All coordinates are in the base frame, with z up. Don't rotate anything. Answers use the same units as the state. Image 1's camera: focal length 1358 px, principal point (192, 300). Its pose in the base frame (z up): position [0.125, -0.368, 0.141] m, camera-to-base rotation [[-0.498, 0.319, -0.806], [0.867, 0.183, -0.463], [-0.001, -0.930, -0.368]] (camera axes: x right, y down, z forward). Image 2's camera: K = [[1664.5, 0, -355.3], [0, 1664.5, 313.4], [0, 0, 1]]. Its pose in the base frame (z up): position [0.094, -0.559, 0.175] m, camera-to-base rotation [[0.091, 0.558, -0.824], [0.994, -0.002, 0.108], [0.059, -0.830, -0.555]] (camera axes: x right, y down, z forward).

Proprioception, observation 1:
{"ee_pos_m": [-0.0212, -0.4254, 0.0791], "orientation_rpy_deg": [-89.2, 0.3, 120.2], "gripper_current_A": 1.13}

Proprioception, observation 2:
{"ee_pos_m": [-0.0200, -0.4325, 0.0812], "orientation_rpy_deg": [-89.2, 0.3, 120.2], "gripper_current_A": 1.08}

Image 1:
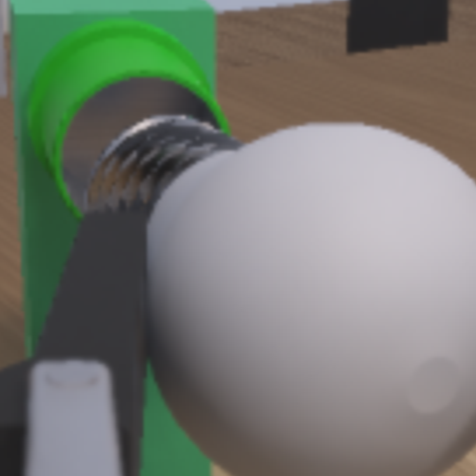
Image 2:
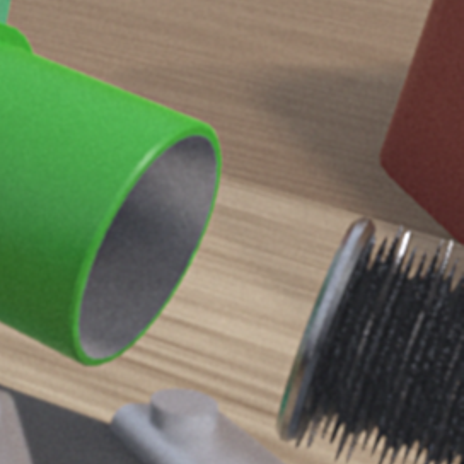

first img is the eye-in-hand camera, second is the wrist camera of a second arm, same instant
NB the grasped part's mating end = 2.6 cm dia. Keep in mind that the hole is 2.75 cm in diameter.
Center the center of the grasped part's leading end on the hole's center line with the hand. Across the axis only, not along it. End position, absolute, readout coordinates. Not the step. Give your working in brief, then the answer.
Now at [-0.0200, -0.4325, 0.0812]
Move by [0.0000, 0.0000, 0.0002]
x: -0.0200 + 0.0000 = -0.0200
y: -0.4325 + 0.0000 = -0.4325
z: 0.0812 + 0.0002 = 0.0814
Final answer: [-0.0200, -0.4325, 0.0814]
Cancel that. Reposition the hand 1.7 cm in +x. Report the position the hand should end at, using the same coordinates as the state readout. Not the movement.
[-0.0030, -0.4325, 0.0812]
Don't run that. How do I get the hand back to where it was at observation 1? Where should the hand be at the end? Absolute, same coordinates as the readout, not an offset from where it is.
[-0.0212, -0.4254, 0.0791]
